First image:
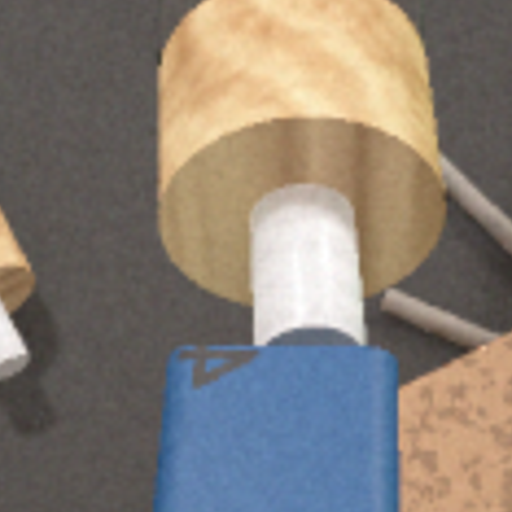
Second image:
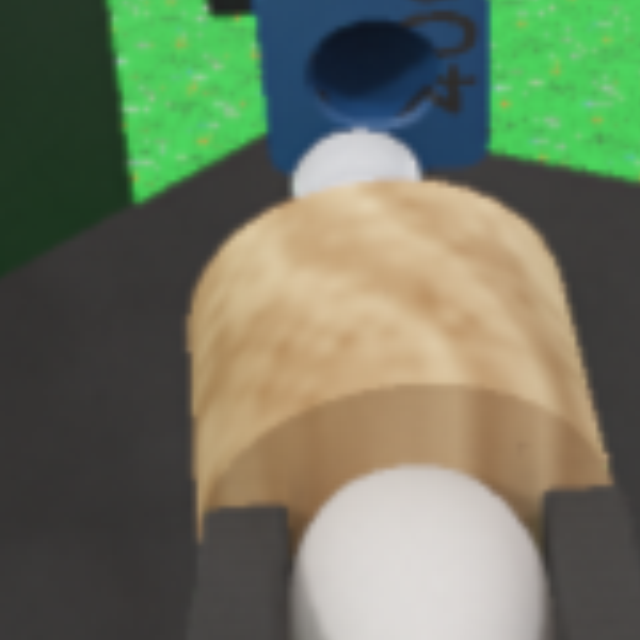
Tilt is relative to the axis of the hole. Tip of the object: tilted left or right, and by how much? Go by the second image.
Left by 4°
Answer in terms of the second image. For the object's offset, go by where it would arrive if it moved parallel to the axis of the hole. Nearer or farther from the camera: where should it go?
nearer
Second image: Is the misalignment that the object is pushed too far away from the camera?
Yes
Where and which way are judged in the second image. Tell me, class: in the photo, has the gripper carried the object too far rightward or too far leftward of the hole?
It has carried it too far leftward.
